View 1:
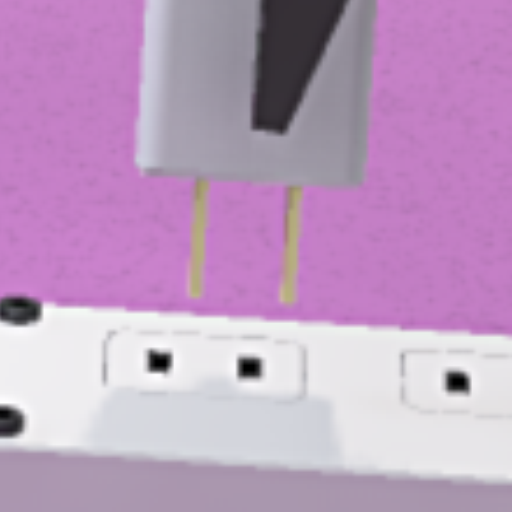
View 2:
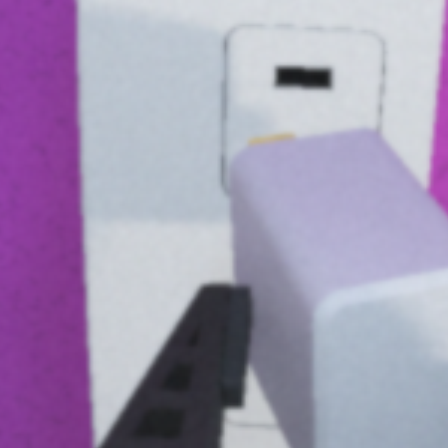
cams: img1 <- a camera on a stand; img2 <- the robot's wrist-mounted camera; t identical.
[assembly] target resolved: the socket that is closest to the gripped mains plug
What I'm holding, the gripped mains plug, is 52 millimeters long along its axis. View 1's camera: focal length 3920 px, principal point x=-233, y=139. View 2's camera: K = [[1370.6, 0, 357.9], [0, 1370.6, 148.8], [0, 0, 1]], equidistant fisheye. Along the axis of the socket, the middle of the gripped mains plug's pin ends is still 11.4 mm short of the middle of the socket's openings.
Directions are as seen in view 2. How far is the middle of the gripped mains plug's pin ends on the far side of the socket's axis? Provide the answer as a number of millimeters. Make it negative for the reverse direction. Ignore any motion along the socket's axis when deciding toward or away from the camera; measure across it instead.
4

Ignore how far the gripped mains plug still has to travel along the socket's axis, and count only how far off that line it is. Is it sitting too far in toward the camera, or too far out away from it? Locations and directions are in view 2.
Too far out away from it

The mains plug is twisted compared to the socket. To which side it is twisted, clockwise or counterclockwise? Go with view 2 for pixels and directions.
Counterclockwise

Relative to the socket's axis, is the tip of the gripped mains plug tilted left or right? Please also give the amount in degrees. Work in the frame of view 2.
19° left

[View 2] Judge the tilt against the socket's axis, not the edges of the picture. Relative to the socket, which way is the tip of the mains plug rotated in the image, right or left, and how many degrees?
Left, 19 degrees

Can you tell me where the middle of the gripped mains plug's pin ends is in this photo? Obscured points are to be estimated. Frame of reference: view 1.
x=240, y=300

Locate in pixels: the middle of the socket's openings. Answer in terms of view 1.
x=204, y=364

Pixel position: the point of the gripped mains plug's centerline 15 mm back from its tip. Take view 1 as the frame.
x=247, y=191

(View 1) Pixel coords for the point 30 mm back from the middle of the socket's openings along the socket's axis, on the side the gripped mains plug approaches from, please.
x=218, y=162

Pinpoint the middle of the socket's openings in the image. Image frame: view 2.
x=301, y=118

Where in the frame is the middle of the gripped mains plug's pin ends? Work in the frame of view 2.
x=271, y=181

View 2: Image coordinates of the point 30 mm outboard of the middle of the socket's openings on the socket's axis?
x=294, y=221

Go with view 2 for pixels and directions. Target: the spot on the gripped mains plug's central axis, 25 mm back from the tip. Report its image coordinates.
x=328, y=275

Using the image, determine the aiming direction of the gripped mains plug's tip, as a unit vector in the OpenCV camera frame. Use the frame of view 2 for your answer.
[-0.33, -0.43, 0.84]

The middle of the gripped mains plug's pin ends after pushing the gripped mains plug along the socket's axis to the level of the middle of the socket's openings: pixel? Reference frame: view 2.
x=275, y=144

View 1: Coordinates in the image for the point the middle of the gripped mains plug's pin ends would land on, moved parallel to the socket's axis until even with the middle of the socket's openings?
x=235, y=377
